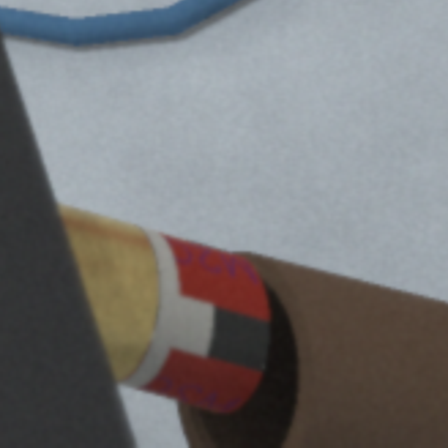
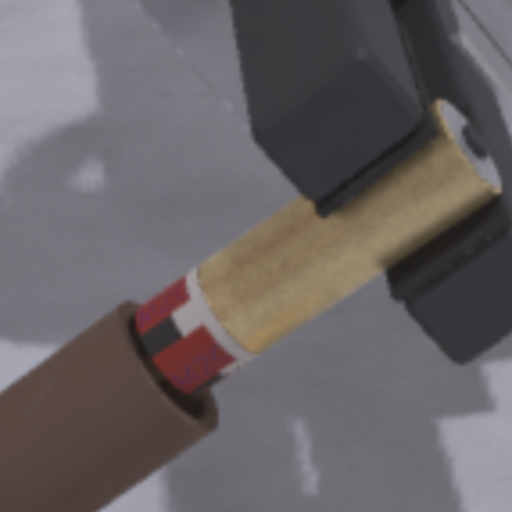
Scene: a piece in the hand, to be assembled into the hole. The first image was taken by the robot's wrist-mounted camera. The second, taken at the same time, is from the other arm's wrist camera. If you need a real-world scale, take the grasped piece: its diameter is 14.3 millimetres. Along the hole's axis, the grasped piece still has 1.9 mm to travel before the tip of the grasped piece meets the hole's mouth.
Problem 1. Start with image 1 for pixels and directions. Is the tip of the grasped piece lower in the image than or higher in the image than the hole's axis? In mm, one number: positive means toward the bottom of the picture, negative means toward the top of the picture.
-3

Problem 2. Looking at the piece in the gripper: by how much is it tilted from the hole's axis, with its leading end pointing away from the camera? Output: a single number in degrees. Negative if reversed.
-2

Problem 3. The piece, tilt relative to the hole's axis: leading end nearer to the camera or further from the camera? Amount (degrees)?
2° nearer

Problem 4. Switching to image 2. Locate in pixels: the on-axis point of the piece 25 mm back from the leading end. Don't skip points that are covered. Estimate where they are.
[315, 251]

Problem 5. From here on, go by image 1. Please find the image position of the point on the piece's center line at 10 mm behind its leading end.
[128, 303]

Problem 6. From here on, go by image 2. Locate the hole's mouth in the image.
[169, 366]

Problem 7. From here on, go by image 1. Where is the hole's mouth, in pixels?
[238, 368]

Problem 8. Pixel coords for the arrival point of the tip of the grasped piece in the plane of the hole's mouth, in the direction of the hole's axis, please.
[245, 336]

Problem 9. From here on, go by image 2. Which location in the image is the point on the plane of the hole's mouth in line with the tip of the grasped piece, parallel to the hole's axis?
[157, 359]

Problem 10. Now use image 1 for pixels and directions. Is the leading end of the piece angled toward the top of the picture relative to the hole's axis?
no

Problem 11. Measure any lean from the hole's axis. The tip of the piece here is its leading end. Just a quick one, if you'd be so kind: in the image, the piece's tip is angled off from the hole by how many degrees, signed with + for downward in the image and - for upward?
+2°

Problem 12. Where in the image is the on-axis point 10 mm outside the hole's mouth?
[140, 344]

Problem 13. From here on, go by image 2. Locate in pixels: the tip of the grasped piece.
[167, 352]

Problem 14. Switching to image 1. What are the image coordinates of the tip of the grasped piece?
[227, 331]

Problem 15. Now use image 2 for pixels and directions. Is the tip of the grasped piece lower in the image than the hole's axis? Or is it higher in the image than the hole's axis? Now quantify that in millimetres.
2 mm higher

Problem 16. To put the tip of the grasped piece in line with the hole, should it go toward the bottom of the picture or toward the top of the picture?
down
